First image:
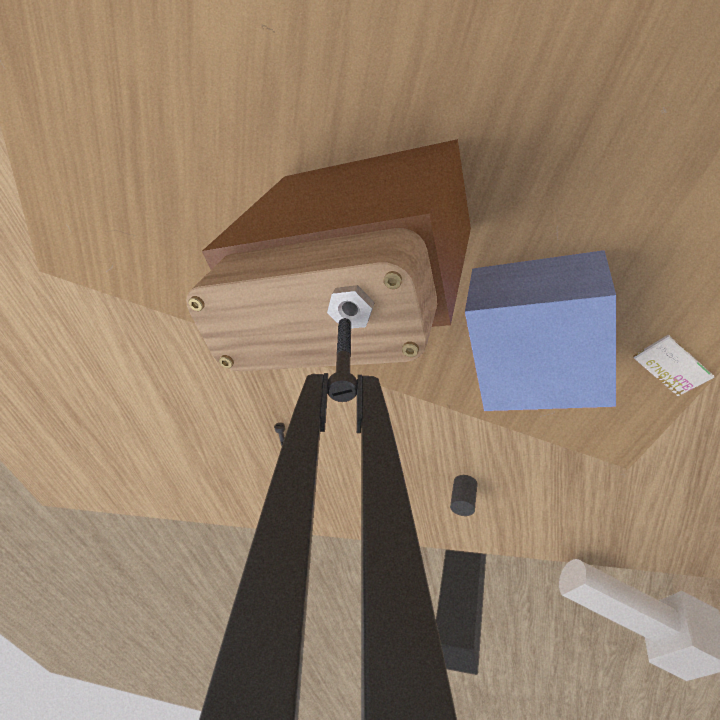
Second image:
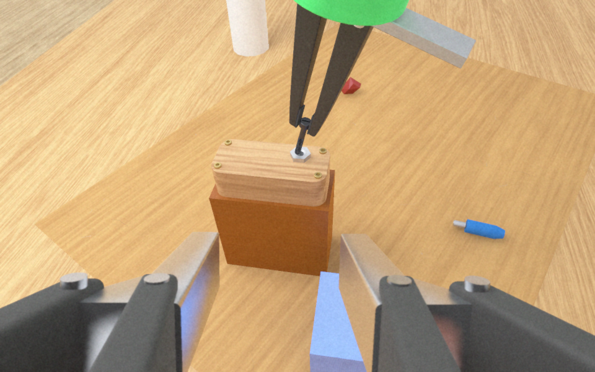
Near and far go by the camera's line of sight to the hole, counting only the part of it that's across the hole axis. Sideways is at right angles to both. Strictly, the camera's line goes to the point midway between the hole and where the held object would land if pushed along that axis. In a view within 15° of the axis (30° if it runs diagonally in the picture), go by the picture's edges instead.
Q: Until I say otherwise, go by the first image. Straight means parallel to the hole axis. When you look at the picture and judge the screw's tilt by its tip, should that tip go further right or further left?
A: The tip should go further right.
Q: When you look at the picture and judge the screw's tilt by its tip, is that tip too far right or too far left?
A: The tip is too far left.
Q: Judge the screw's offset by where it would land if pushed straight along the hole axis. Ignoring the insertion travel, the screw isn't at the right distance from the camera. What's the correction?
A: Bring it closer to the camera.
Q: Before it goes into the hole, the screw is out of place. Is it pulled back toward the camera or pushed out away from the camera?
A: Pushed out
